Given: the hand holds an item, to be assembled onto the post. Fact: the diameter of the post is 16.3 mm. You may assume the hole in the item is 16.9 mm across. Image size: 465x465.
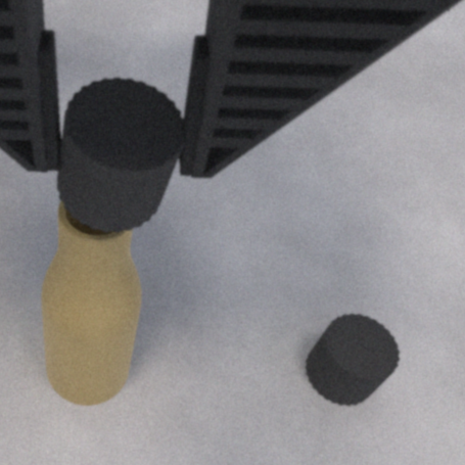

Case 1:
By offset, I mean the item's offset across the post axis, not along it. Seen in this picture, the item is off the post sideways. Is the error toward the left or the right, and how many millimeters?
Toward the right, 2.5 mm
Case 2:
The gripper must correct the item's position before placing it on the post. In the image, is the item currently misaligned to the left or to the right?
To the right
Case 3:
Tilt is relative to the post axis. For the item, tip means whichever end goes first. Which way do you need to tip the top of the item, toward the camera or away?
away
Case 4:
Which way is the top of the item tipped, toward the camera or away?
toward
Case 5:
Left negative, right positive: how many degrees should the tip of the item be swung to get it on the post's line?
5°
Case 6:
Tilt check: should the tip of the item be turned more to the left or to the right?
right
